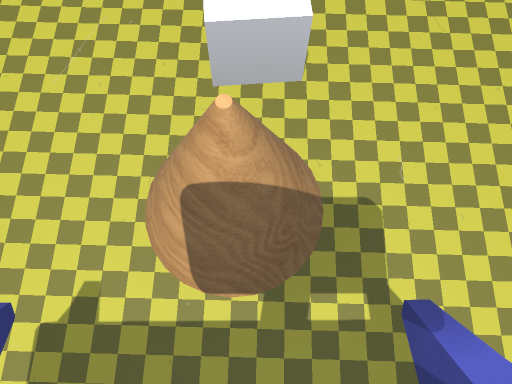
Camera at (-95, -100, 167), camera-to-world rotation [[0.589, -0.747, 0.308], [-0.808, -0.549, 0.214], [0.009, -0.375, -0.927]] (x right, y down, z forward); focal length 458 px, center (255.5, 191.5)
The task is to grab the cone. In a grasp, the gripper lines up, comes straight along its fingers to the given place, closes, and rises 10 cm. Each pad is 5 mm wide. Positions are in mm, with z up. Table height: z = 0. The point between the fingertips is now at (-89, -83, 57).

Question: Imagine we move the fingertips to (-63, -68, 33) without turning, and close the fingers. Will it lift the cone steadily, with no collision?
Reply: No
